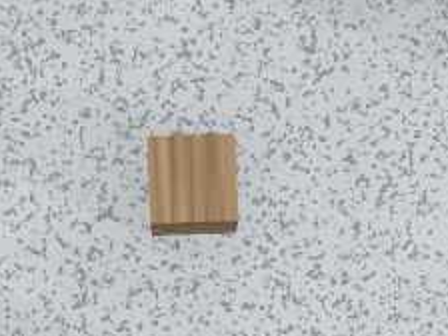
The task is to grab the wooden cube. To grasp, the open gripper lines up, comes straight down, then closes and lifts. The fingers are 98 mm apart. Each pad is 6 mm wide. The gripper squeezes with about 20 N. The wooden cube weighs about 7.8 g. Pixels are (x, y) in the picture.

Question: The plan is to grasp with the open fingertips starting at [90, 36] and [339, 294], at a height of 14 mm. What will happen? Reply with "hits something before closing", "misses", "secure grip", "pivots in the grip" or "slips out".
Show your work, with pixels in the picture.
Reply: Way in: clear.
The fingers overlap it by 9 mm from their tips.
They meet a corner or a slope.
That's too steep for friction to hold.
Answer: slips out
